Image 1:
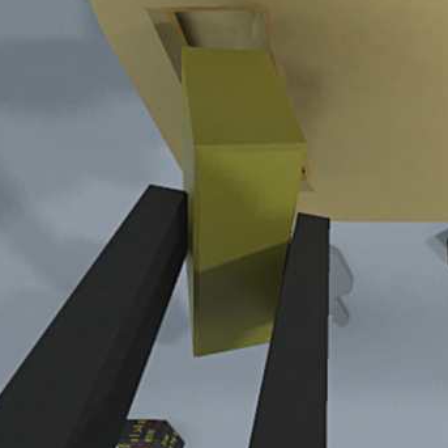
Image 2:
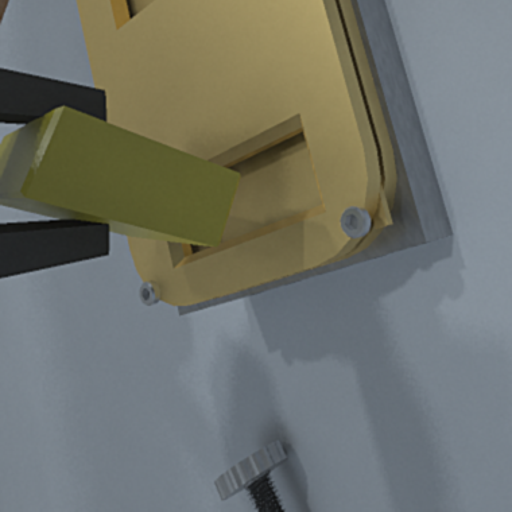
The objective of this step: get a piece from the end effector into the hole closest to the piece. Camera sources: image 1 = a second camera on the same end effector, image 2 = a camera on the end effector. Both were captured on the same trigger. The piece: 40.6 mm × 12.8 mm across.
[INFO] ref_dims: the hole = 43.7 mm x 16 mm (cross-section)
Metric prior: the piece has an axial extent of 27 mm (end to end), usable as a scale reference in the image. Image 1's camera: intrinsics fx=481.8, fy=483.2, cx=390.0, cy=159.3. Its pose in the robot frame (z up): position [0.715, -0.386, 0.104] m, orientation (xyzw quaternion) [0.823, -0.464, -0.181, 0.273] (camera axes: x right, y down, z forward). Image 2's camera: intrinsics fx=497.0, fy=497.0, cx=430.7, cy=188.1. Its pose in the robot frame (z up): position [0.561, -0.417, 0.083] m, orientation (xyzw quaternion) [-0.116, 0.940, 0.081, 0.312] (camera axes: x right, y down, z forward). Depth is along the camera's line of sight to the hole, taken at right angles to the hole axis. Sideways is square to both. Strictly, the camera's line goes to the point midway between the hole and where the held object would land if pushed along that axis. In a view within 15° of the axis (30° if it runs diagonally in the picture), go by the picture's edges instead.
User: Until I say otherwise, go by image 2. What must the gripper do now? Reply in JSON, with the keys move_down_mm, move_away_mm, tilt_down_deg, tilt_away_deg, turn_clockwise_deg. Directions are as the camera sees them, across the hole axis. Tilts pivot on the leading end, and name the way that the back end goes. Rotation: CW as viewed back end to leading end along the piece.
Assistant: {"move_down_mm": -1.8, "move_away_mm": -1.0, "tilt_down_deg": 21, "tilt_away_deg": -13, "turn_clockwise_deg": -18}
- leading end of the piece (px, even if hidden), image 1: (221, 152)
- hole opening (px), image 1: (245, 116)
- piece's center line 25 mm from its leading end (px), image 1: (241, 255)
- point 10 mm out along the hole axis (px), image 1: (232, 153)
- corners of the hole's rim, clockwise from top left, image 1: (162, 18), (258, 16), (305, 186), (237, 186)
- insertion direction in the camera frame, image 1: [0.04, -0.74, 0.67]
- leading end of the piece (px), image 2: (181, 209)
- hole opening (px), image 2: (230, 198)
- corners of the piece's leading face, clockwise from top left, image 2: (154, 184), (240, 178), (219, 243), (135, 234)
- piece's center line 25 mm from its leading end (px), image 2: (27, 163)
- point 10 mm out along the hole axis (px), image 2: (188, 200)
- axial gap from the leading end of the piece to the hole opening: 0.0109 m
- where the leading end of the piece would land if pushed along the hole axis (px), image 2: (228, 206)
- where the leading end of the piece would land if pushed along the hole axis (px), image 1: (236, 111)
